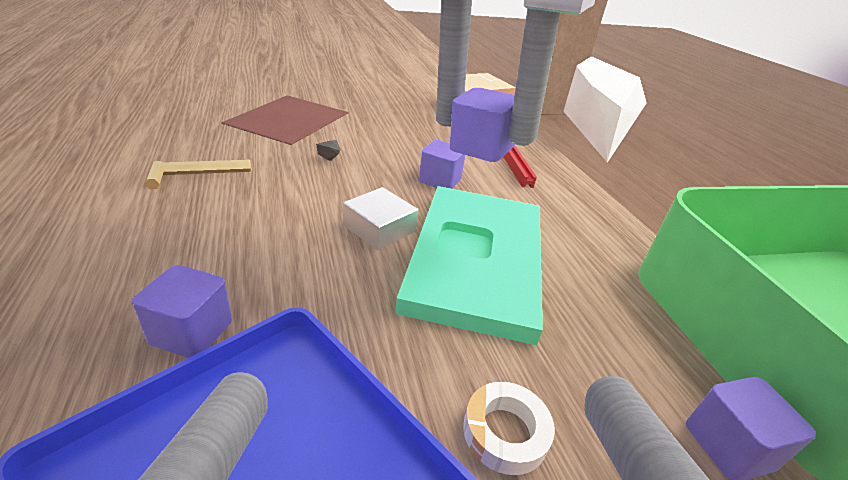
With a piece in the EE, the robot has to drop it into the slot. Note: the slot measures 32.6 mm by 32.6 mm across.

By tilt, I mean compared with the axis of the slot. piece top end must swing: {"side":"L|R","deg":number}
{"side":"R","deg":4}
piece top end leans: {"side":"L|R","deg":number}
{"side":"L","deg":4}
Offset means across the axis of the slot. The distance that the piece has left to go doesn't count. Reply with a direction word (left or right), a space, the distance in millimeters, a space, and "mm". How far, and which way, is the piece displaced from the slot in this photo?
left 1 mm
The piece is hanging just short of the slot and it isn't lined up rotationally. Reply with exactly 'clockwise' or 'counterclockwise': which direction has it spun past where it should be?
clockwise
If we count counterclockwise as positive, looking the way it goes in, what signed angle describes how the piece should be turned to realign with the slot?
20°
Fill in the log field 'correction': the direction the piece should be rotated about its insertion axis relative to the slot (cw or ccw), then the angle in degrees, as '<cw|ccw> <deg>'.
ccw 20
